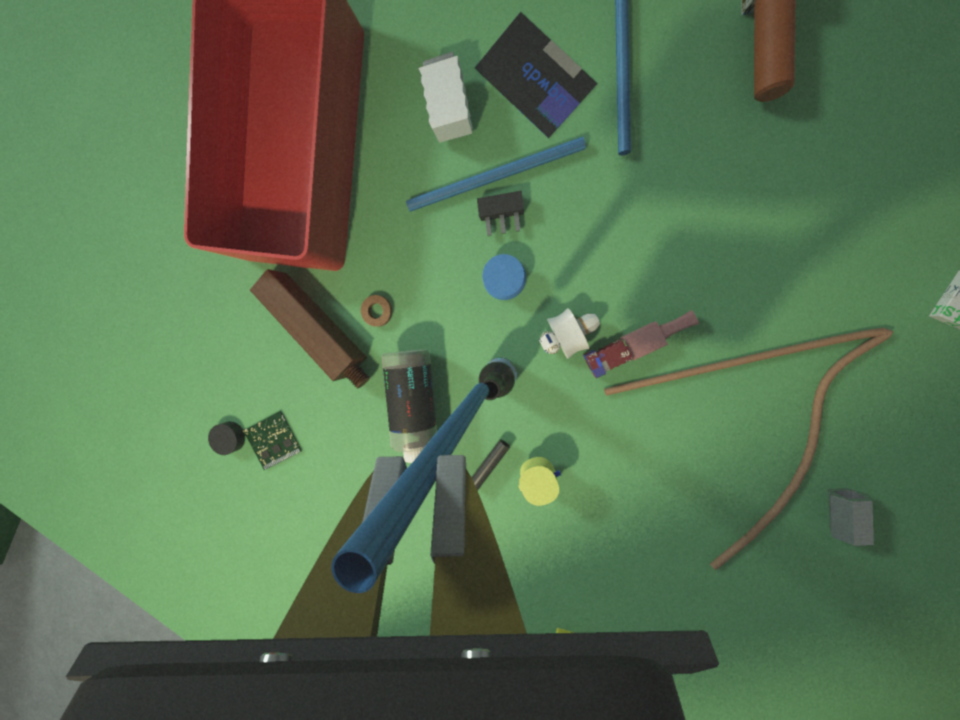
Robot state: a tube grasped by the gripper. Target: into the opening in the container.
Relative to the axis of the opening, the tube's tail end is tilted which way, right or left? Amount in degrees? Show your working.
Leading end at [481, 390]
50 mm back along its center line: [463, 415]
If it were straight, that would be at [466, 409]
The difference has a component of 2.4 px left
At about 2.09 px/mm, that's 2.4 / 2.09 = 1.1 mm
Its tail end leans asin(1.1 / 50) = 1° that way, so its leading end points right
Final answer: Left, 1°

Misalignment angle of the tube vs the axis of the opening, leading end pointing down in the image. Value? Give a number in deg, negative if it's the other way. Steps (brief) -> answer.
Leading end at [481, 390]
50 mm back along its center line: [463, 415]
If it were straight, that would be at [466, 409]
The difference has a component of 6.1 px down in the image
At about 2.09 px/mm, that's 6.1 / 2.09 = 2.9 mm
Its tail end leans asin(2.9 / 50) = 3° that way, so its leading end points up in the image
Final answer: -3

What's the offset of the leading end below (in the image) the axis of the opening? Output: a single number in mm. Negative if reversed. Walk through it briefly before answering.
Leading end at [481, 390], opening at [489, 390]
Gap along the axis ≈ 17.6 mm
Pushed straight in, it lands at [484, 385]
Its miss has a component of 4.0 px up in the image
Scale that way ≈ 1.51 px/mm
Offset = 4.0 / 1.51 = 2.6 mm
Final answer: -2.6
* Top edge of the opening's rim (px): [489, 381]
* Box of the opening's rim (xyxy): [481, 381, 498, 398]
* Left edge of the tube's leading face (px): [473, 390]
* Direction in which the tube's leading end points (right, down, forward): [0.17, -0.15, 0.98]
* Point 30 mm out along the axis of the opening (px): [483, 399]
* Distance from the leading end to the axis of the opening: 4.2 mm
